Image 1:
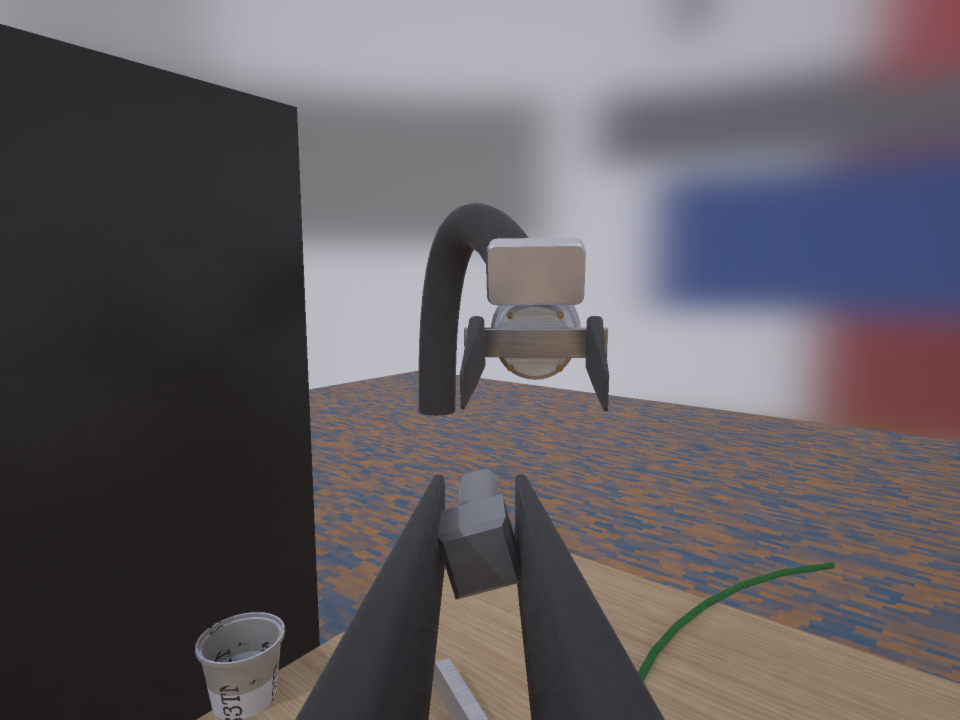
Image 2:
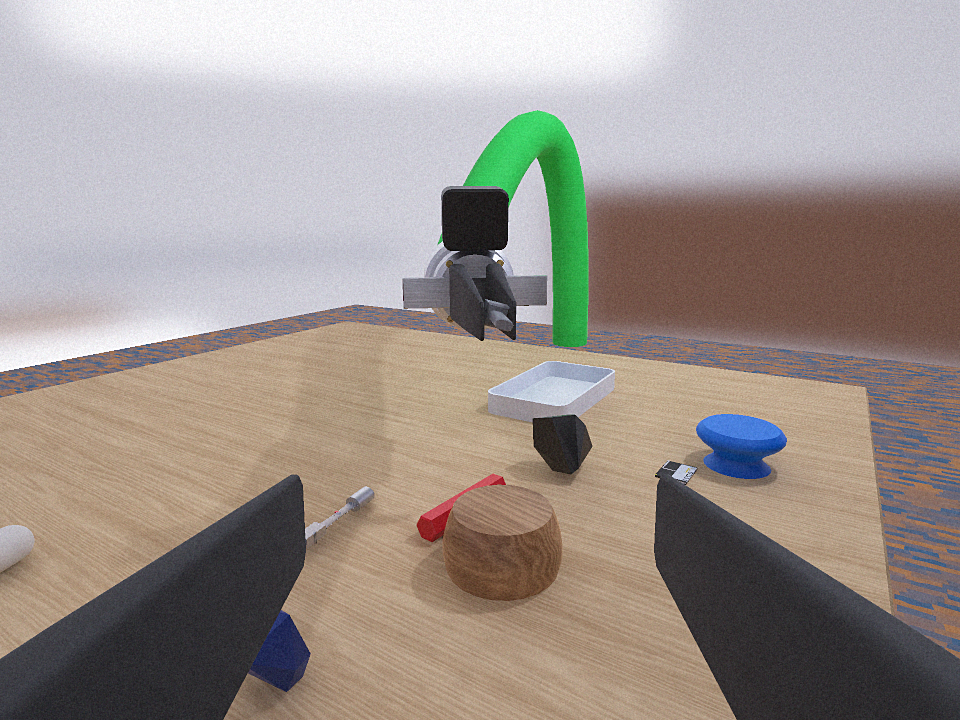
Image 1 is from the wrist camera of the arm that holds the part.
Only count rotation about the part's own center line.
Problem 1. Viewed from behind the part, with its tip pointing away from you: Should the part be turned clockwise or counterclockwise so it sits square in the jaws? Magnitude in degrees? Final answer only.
16° clockwise
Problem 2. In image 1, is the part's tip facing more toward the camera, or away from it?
away
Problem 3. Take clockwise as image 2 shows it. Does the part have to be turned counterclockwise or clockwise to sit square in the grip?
counterclockwise
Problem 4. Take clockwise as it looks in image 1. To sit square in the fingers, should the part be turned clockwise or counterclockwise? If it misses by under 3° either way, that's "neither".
clockwise
